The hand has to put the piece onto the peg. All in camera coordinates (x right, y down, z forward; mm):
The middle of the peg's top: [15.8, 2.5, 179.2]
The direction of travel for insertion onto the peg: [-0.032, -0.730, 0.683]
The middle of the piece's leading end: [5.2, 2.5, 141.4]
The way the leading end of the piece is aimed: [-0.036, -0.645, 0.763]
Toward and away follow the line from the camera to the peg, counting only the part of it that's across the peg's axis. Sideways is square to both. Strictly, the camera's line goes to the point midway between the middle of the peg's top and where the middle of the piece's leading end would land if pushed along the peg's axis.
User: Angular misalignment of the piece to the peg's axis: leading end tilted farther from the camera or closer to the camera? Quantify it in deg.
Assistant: Farther, 7°
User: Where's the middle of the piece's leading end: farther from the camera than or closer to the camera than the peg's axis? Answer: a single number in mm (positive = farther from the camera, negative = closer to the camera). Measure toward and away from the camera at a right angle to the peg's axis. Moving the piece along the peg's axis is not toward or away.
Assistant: -28.8
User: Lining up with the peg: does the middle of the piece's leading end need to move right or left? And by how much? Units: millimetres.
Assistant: Right, 8.1 mm
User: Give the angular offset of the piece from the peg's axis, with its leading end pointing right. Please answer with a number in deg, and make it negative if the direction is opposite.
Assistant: -1
